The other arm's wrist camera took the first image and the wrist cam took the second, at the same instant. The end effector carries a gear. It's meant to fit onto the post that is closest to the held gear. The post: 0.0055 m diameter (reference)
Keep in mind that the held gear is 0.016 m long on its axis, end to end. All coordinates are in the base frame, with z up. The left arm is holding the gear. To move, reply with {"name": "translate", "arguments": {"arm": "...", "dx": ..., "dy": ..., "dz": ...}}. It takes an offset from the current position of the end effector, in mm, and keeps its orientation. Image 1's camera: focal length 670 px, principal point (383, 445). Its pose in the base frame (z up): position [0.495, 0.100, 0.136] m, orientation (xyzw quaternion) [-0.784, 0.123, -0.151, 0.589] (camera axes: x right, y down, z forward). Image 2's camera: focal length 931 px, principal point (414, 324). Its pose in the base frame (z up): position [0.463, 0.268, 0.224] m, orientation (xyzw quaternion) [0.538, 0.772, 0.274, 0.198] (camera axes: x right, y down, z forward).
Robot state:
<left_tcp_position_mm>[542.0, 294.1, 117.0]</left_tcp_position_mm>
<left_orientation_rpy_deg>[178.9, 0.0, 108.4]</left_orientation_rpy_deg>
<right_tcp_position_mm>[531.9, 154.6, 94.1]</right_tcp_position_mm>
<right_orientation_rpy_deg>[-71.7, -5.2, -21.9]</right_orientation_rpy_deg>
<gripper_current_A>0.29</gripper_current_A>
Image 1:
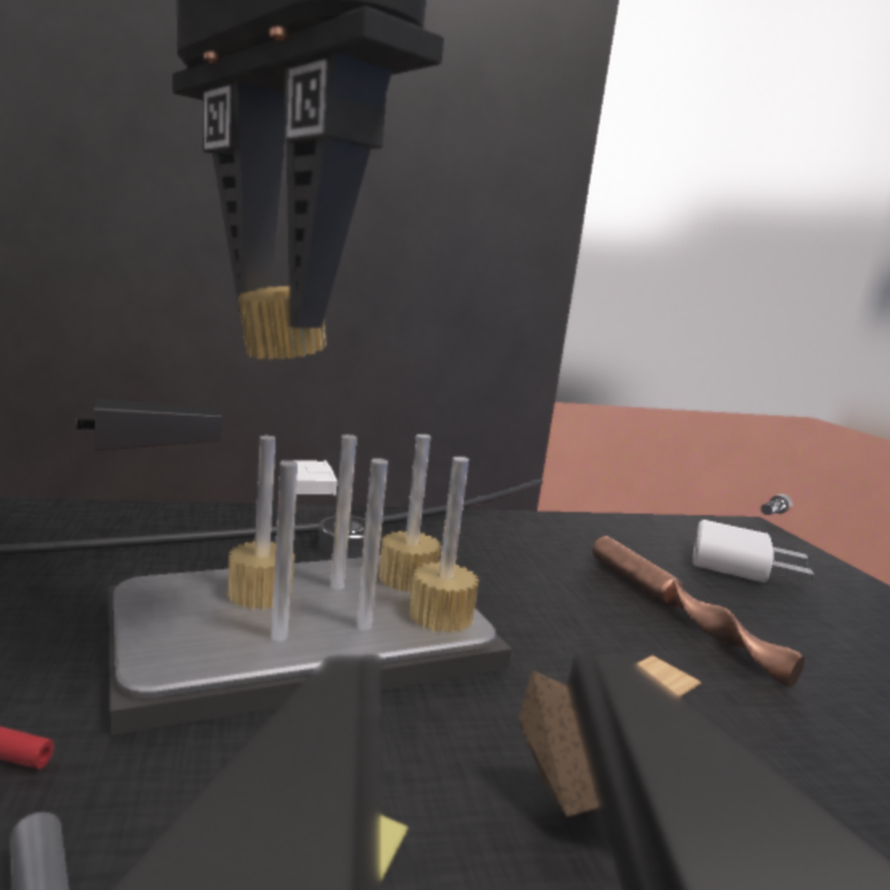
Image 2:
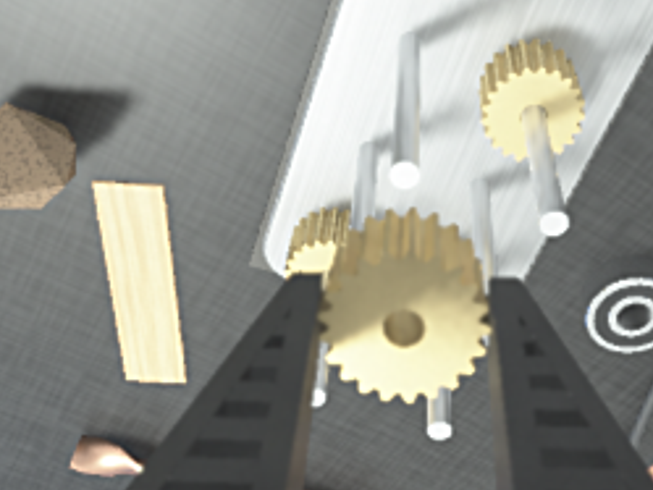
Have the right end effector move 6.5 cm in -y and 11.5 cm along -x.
{"name": "translate", "arguments": {"arm": "right", "dx": -115.0, "dy": -65.0, "dz": 0.0}}
